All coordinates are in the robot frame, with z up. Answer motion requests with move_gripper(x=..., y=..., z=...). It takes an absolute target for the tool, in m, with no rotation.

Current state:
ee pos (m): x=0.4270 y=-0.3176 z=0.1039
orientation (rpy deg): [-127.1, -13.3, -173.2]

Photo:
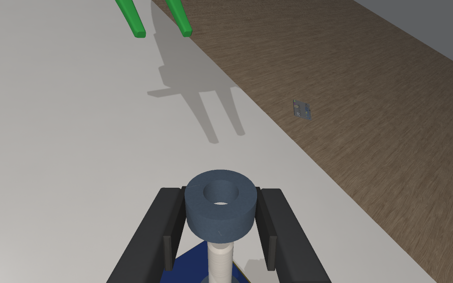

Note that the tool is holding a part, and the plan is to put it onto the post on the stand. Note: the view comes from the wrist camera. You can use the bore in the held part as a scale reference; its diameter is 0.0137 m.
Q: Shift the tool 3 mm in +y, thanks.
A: move_gripper(x=0.4270, y=-0.3146, z=0.1039)
